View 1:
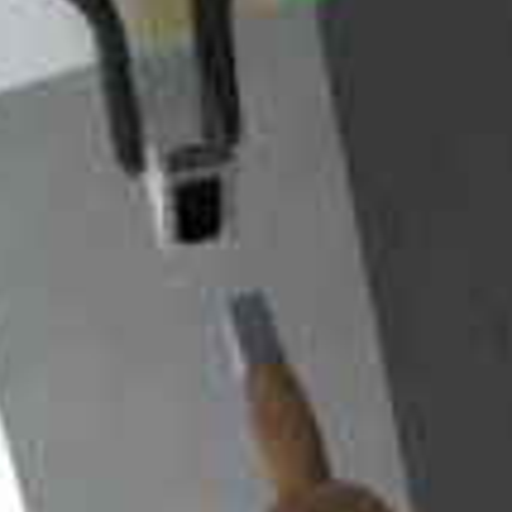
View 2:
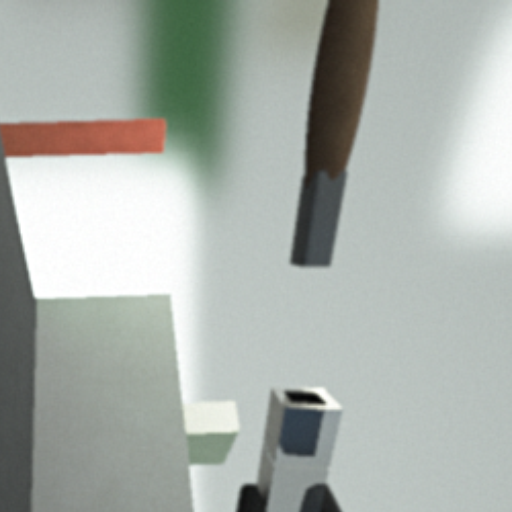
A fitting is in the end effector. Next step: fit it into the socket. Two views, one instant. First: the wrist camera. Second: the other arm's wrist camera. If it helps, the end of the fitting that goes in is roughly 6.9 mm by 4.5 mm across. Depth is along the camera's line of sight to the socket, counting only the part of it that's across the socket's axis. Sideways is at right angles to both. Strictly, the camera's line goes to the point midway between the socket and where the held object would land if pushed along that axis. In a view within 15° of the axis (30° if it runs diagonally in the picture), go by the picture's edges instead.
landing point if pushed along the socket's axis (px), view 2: (287, 392)

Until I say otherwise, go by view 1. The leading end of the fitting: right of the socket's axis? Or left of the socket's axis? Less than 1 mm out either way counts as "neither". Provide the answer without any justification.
right

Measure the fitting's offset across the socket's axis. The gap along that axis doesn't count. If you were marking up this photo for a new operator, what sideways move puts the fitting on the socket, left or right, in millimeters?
Left, 2 mm
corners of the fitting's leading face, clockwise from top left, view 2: (287, 264), (315, 264), (332, 267), (302, 267)

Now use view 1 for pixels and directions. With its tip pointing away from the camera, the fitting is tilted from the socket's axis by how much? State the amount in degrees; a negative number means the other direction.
0.9
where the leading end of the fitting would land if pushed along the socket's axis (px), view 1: (217, 227)
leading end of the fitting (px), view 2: (309, 265)
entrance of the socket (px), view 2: (304, 397)

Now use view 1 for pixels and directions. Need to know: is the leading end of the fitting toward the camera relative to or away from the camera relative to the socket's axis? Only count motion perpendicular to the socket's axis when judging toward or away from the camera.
away

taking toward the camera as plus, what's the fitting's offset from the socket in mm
-3 mm
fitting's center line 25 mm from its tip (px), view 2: (343, 57)
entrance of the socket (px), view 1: (199, 211)
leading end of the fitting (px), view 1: (245, 319)
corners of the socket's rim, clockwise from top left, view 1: (176, 185), (221, 178), (221, 237), (178, 244)
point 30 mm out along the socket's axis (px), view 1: (240, 356)

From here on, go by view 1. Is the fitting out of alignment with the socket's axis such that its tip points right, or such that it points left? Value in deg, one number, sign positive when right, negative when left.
-1.1
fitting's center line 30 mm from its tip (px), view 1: (302, 488)

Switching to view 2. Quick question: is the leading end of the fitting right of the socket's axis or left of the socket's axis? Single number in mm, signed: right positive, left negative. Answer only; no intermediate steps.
-3

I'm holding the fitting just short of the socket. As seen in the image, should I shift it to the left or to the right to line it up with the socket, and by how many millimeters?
To the right, 3 mm
